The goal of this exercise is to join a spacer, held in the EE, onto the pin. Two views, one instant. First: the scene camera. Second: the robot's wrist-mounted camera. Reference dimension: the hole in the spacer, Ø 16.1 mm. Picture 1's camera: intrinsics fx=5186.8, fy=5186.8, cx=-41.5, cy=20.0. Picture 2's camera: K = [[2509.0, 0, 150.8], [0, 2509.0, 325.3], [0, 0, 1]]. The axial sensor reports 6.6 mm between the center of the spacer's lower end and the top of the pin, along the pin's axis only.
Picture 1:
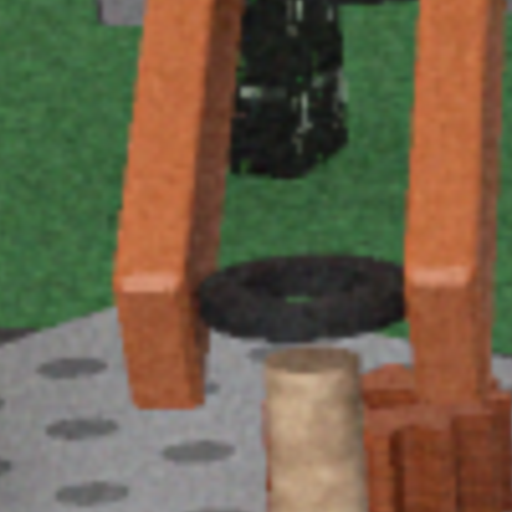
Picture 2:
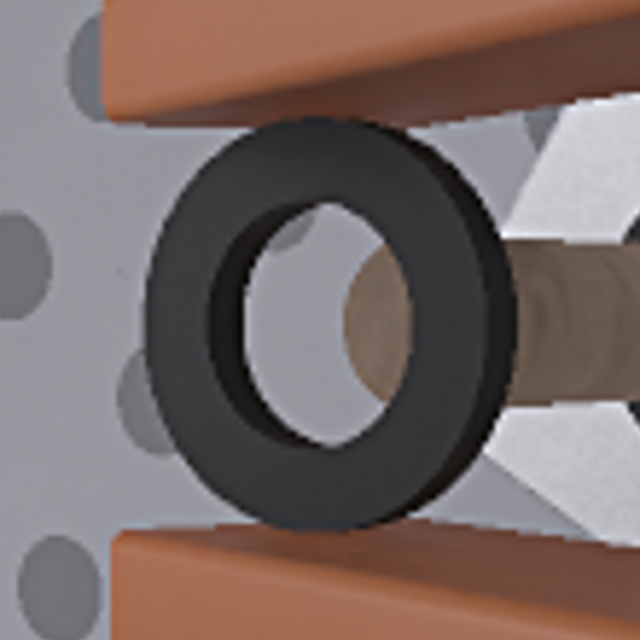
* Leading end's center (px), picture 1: (306, 313)
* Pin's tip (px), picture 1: (311, 359)
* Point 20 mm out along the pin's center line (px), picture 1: (303, 206)
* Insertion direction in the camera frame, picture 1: [0.07, 0.98, 0.21]
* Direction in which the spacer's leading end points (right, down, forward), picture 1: [0.07, 0.98, 0.21]
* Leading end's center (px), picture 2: (341, 324)
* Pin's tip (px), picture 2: (418, 324)
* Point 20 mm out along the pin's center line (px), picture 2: (243, 327)
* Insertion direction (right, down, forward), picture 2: [0.62, -0.01, 0.79]
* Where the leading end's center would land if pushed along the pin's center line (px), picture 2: (395, 323)
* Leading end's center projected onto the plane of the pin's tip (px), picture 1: (309, 363)
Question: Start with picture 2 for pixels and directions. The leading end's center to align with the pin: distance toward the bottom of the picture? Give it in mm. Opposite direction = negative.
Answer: 0.1
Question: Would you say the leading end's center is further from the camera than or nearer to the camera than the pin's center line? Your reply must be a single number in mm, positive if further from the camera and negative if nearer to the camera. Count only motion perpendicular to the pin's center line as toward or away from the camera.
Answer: 1.8
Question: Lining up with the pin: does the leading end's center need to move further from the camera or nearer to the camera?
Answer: Nearer
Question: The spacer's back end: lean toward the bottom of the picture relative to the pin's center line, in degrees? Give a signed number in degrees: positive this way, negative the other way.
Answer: 0
